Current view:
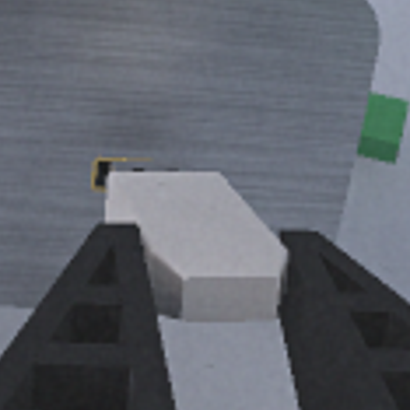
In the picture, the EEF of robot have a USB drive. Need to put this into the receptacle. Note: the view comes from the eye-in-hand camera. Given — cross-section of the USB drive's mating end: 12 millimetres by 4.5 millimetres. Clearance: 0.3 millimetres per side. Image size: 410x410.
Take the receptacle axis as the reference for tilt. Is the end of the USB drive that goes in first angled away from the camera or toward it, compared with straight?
away
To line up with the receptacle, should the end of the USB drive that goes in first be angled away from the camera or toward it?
toward
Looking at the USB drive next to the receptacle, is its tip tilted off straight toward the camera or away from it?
Its tip is tilted off away from the camera.
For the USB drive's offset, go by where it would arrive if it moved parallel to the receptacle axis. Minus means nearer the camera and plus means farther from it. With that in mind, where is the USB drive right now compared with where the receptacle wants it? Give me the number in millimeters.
-4 mm
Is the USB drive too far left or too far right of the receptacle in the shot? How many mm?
Right, 2 mm
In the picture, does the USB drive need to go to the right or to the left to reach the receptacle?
It needs to go to the left.
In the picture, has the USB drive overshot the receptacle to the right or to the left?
It has overshot to the right.
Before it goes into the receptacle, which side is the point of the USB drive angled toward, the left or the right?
It's angled toward the left.
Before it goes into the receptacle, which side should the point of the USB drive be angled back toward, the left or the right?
It should be angled back toward the right.
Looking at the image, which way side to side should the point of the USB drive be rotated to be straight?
Right
